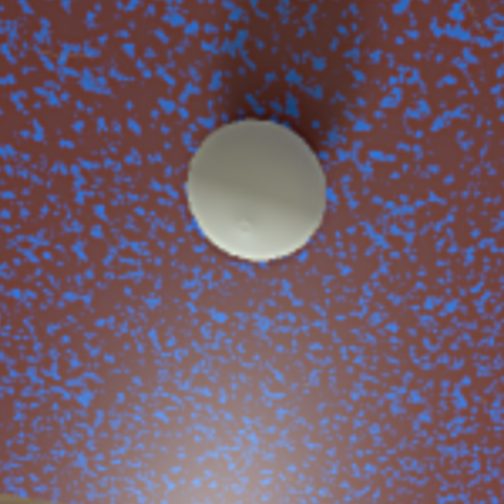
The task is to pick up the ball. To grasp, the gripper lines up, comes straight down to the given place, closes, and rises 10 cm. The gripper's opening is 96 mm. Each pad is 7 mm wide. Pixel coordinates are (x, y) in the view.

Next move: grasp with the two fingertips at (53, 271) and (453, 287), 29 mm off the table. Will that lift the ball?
No
